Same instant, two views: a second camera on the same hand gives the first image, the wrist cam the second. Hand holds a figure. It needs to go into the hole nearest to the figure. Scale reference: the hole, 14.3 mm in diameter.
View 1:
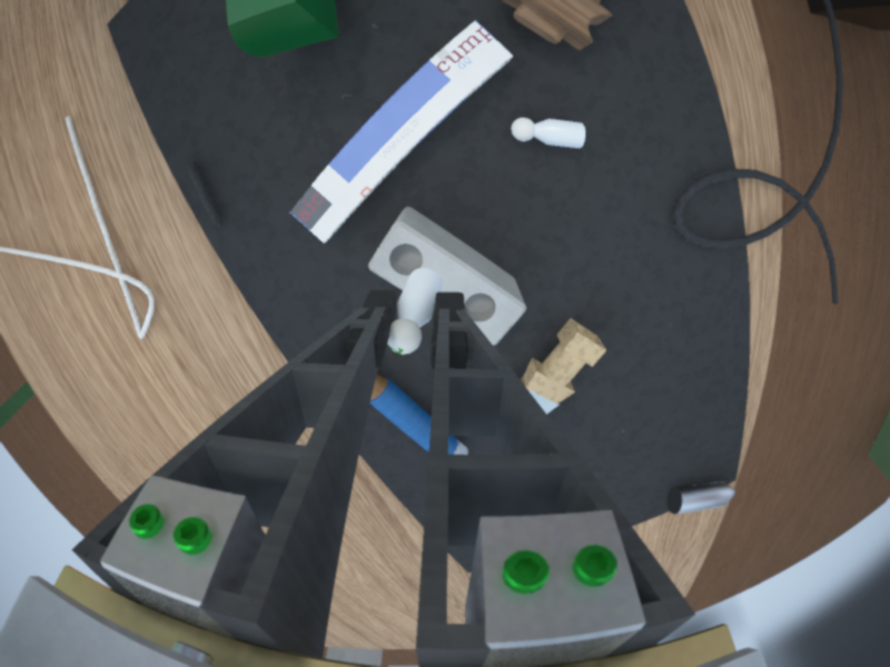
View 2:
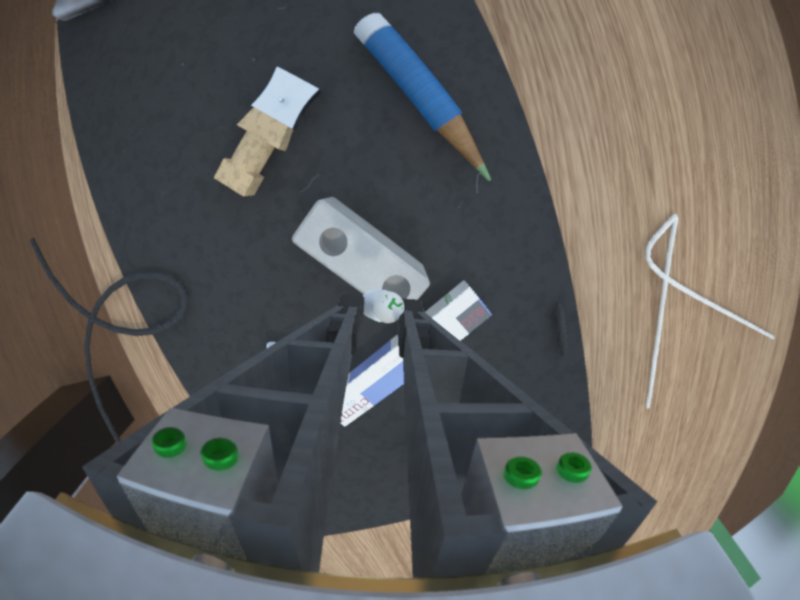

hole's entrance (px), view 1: [406, 259]
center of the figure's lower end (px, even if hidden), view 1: [426, 280]
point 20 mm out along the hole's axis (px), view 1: [400, 276]
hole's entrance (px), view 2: [396, 288]
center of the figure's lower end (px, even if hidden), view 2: [374, 303]
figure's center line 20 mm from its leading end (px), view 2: [383, 306]
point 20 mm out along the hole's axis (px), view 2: [397, 302]
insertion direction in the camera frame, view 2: [-0.03, -0.32, 0.95]
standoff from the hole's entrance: 24.5 mm
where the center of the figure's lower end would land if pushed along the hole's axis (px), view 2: [376, 287]
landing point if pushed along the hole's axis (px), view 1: [429, 260]
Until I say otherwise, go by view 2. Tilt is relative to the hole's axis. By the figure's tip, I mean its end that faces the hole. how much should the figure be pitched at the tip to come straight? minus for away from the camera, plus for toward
+18°
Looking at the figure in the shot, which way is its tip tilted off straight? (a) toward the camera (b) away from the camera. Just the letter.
b
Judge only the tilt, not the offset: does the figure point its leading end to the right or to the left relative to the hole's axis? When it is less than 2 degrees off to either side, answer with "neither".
left
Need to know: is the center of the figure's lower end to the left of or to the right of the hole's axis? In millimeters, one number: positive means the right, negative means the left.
-10.1
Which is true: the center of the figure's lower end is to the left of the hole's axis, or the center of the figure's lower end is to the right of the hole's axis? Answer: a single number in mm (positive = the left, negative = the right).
10.1
